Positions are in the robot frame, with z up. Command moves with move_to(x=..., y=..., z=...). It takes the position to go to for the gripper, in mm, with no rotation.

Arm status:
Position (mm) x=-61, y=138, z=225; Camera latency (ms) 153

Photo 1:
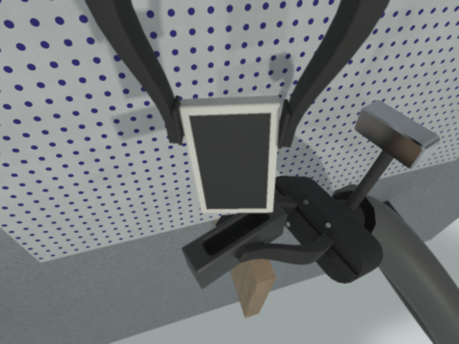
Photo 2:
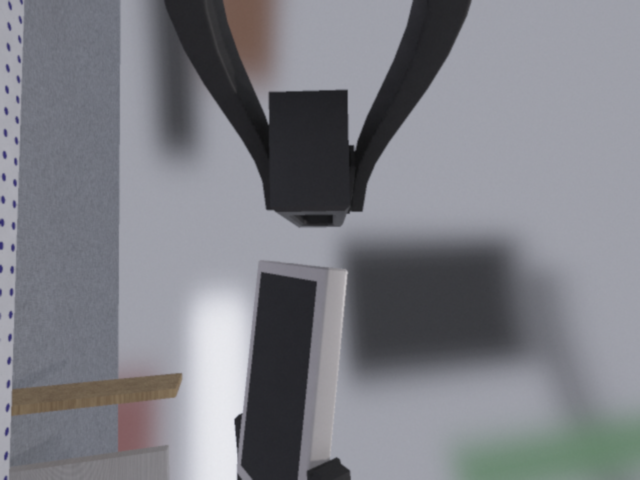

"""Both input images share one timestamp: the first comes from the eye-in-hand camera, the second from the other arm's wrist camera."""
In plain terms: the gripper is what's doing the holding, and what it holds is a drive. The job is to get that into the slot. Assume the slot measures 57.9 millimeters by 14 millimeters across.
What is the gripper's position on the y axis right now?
138 mm
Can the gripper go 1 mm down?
move_to(x=-61, y=138, z=224)
